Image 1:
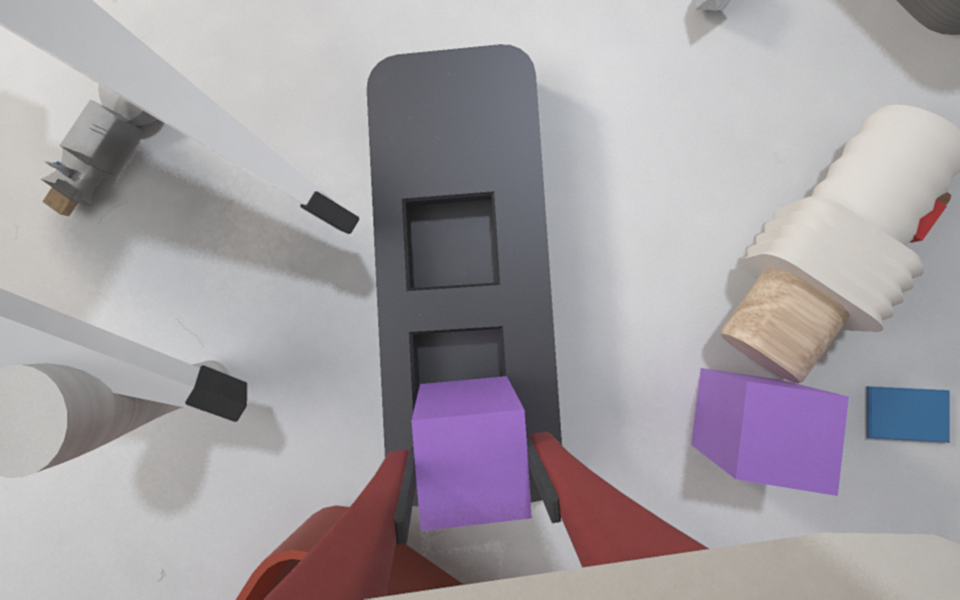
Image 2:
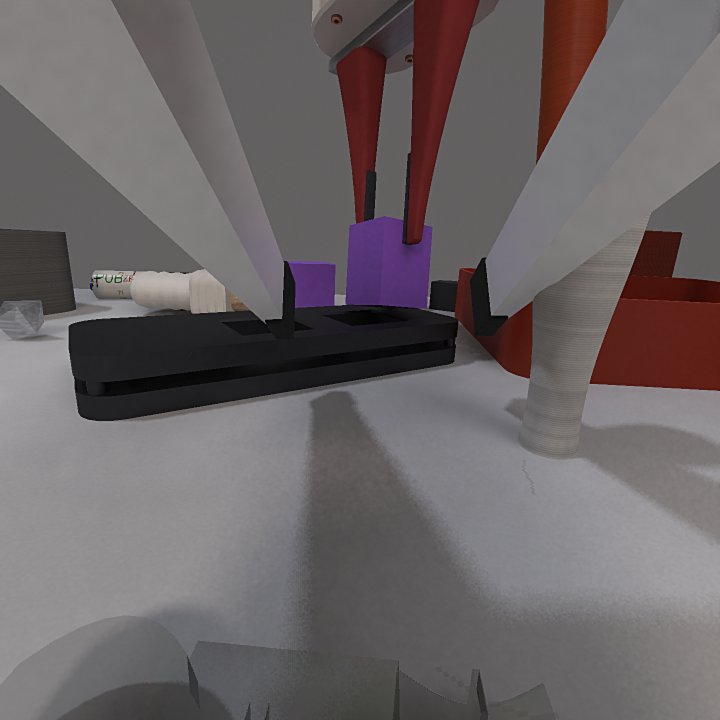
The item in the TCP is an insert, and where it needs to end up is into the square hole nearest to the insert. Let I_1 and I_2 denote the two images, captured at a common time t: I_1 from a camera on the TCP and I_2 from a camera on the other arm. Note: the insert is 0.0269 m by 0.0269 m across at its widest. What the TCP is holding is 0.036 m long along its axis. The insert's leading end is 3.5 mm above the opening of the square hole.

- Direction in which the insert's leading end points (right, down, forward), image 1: [-0.08, -0.05, 1.00]

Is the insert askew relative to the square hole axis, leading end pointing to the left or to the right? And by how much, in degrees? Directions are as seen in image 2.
0°

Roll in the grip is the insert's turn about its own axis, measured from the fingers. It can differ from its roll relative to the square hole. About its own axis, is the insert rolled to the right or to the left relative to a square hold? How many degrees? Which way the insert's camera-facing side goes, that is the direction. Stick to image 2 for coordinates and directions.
Left, 1°

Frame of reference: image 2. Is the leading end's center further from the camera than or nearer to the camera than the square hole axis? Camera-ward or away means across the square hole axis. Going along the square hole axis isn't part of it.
Further
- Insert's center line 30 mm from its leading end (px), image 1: (471, 459)
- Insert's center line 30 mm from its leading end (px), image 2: (389, 240)

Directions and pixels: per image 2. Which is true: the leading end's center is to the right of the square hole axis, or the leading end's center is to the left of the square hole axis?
Right

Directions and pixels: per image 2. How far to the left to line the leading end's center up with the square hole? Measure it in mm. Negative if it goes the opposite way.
+10.0
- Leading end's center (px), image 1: (467, 422)
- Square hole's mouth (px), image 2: (362, 316)

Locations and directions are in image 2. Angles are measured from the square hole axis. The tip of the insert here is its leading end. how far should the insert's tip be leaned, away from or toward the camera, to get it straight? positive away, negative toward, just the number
+10°

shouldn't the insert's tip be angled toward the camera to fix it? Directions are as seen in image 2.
no
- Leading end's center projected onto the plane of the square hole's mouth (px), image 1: (468, 420)
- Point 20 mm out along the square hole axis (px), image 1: (449, 385)
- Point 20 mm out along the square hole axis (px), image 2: (364, 271)
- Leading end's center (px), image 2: (385, 306)
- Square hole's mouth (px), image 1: (458, 376)
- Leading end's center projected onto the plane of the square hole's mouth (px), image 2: (384, 314)
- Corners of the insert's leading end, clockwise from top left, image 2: (345, 304), (379, 305), (426, 308), (390, 307)
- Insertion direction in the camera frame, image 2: [-0.04, 0.96, 0.28]

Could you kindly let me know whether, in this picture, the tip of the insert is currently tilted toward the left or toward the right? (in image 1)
The tip is tilted toward the left.

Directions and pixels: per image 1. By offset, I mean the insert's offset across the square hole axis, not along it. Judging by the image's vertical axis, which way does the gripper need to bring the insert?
Up

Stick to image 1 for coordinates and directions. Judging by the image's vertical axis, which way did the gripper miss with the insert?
Down

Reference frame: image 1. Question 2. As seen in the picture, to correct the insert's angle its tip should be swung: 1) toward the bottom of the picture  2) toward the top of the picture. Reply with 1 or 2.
1
